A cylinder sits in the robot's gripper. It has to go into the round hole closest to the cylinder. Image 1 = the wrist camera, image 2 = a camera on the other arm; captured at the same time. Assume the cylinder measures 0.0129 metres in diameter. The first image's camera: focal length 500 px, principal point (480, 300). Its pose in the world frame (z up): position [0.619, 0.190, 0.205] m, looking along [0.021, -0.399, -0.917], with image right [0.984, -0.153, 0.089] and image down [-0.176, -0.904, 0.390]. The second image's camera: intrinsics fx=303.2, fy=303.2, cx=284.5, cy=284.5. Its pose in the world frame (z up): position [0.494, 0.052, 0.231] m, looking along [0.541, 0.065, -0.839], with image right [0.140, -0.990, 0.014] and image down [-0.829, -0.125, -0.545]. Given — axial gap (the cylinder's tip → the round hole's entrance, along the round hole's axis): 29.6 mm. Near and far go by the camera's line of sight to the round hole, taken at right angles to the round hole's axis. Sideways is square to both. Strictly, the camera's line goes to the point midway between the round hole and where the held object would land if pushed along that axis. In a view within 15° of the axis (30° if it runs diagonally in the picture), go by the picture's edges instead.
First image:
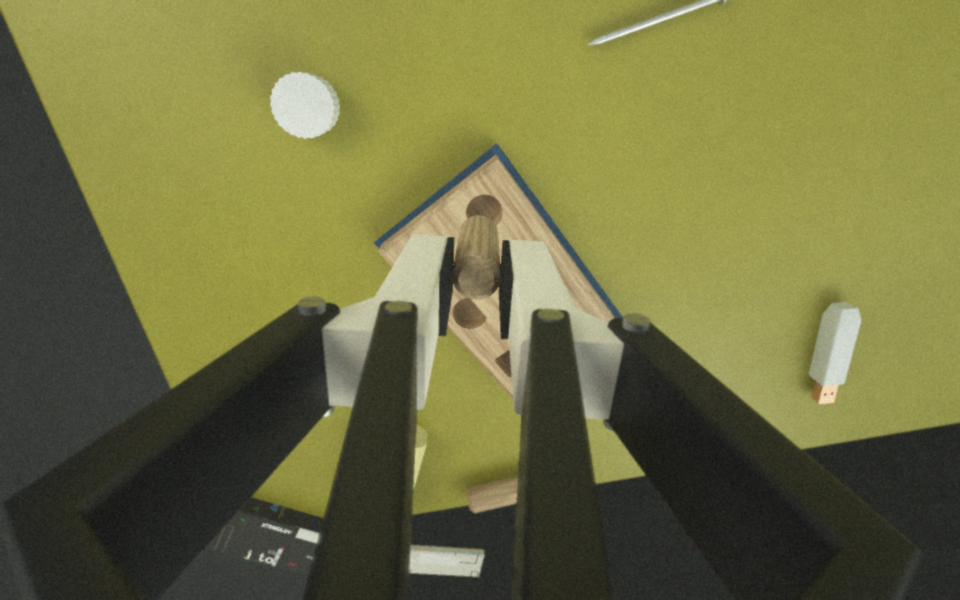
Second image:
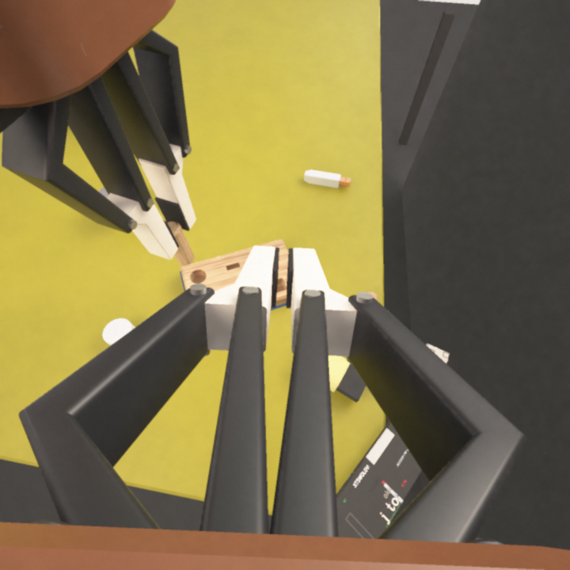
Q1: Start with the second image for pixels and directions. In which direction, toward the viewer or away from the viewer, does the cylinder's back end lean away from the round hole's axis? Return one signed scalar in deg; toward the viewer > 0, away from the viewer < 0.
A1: 2
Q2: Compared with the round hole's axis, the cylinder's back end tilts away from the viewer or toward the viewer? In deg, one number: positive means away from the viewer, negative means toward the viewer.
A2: -2
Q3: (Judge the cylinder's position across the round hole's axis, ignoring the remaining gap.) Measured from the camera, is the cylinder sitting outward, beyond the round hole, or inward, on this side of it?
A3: Inward
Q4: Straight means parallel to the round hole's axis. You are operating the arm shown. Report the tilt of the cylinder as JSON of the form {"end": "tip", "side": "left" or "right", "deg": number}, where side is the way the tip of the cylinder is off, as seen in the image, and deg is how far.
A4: {"end": "tip", "side": "right", "deg": 2}
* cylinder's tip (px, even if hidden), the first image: (478, 233)
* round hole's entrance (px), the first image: (484, 212)
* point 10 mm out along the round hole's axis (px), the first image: (485, 220)
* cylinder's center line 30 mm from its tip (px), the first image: (477, 266)
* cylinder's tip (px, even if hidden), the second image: (186, 259)
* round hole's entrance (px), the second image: (198, 276)
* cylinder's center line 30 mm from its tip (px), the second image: (174, 236)
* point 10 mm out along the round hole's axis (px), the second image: (195, 270)
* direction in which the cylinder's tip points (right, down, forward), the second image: [-0.02, 0.45, 0.89]
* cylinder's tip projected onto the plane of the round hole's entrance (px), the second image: (195, 278)
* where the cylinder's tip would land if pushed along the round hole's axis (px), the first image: (476, 209)
